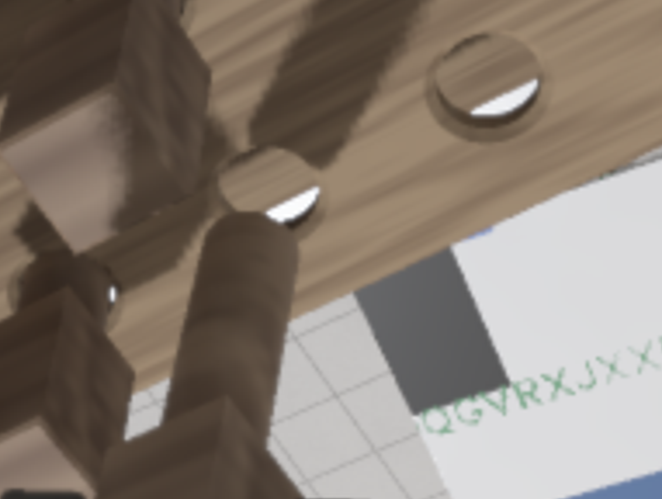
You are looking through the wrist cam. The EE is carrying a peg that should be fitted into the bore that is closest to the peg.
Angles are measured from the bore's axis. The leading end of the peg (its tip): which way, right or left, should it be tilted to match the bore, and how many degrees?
Left, 3.2°
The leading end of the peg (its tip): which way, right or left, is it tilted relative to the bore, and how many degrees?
Right, 3.2°
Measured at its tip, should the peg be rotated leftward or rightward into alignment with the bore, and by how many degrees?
Leftward, 3.2°
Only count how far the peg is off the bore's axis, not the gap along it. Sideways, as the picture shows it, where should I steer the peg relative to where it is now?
Further right
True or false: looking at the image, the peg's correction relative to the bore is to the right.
True
